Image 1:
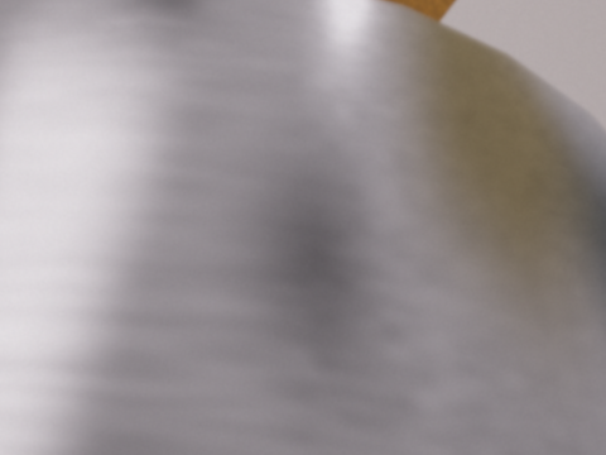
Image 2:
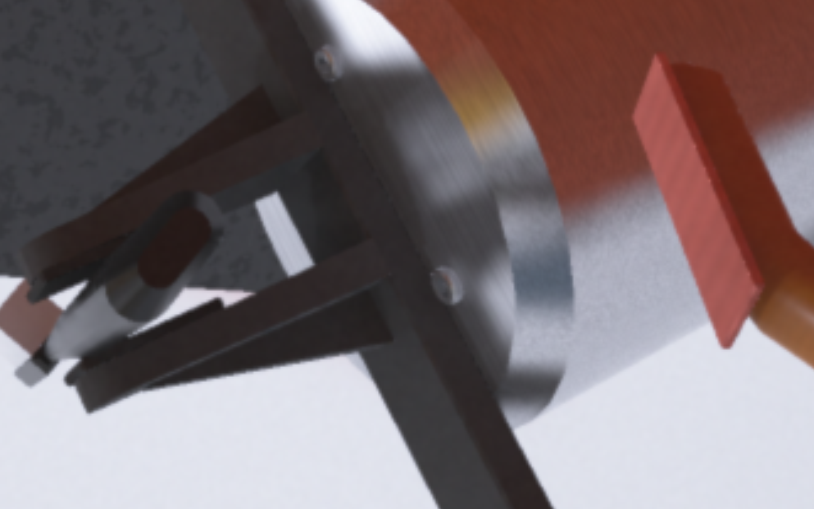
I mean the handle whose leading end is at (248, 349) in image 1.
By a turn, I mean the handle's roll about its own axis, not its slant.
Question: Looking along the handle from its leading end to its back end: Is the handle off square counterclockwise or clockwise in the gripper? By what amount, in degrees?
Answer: counterclockwise, 26°
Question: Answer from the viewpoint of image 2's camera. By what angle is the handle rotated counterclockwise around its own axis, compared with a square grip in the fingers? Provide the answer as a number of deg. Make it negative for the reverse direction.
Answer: 26
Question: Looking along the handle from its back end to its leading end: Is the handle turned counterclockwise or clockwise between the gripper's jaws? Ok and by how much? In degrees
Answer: clockwise, 26°
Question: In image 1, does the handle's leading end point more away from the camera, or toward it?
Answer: away
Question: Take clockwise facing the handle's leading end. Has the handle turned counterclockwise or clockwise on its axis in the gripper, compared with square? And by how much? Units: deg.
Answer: counterclockwise, 26°
